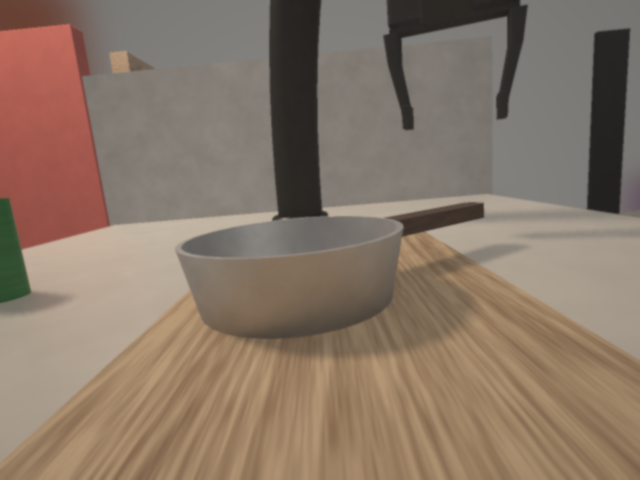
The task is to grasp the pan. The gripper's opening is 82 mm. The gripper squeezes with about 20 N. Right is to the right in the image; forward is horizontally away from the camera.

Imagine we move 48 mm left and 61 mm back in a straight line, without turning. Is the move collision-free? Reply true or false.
true
